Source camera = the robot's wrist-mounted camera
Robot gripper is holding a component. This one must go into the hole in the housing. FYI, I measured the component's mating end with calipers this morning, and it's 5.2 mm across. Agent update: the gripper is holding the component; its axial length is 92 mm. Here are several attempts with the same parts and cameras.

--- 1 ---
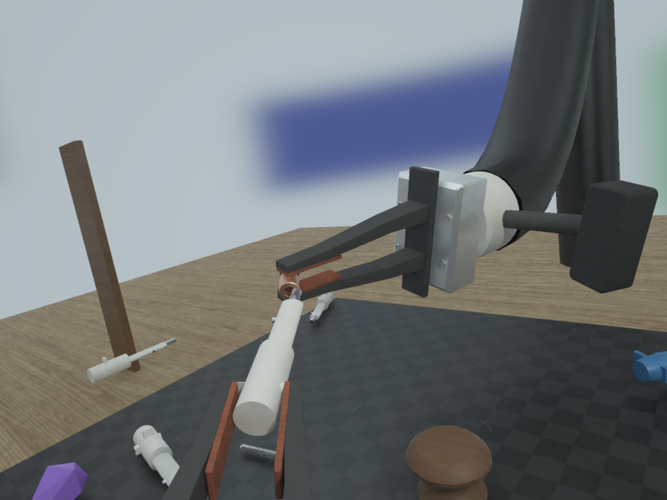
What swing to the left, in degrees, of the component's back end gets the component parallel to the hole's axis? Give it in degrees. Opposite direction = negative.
-10
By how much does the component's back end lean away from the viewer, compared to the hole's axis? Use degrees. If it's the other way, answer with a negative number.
0
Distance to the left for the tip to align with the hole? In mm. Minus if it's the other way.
4.0

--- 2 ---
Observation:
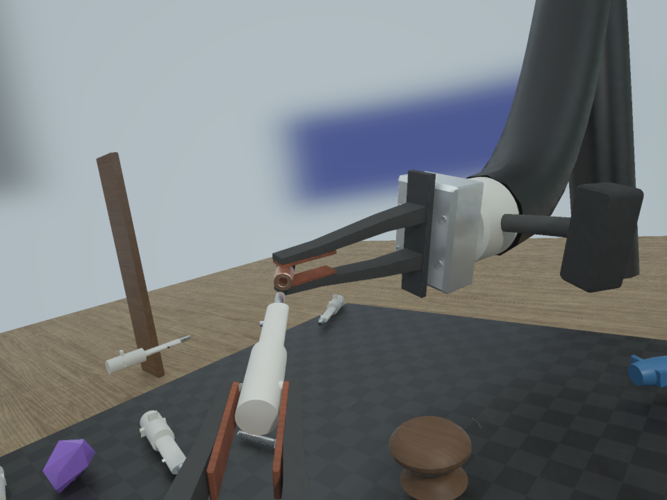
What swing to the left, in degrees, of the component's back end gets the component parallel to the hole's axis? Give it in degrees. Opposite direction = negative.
0
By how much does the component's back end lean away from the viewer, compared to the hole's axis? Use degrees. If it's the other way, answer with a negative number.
0
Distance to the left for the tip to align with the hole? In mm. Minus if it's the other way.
0.0
